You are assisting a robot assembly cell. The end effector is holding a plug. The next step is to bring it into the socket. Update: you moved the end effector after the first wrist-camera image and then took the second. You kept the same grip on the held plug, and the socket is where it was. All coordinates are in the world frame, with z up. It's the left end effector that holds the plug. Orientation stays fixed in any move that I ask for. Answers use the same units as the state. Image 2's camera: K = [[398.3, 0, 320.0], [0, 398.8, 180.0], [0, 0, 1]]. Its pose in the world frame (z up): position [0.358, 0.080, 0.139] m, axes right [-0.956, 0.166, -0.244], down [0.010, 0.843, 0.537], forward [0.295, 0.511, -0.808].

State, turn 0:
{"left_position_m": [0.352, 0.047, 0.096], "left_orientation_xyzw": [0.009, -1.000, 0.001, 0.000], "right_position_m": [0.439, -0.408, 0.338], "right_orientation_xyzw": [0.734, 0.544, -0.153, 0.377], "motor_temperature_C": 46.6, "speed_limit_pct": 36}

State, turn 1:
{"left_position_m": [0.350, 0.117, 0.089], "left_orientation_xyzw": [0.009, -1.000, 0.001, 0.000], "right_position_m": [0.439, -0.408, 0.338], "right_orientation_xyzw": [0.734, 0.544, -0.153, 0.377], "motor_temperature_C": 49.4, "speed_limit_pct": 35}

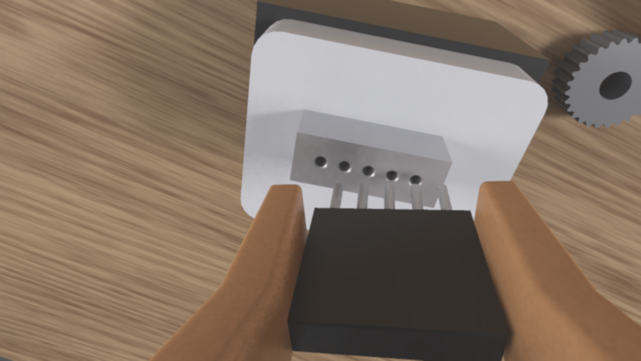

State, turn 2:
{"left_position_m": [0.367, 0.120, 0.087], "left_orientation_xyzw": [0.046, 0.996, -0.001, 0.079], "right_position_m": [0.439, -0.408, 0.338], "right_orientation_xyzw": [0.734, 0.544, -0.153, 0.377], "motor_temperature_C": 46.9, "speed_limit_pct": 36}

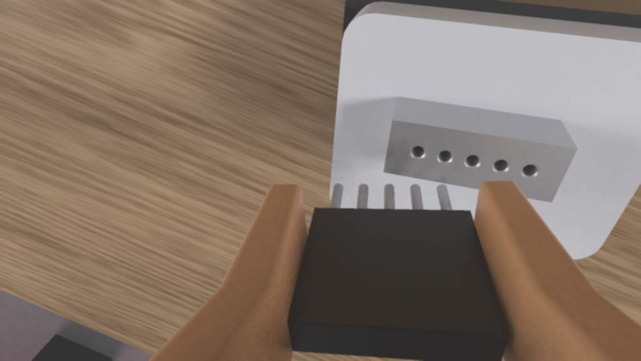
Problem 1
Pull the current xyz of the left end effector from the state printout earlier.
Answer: [0.367, 0.120, 0.087]
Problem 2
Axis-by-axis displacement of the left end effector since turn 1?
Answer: [0.017, 0.003, -0.002]
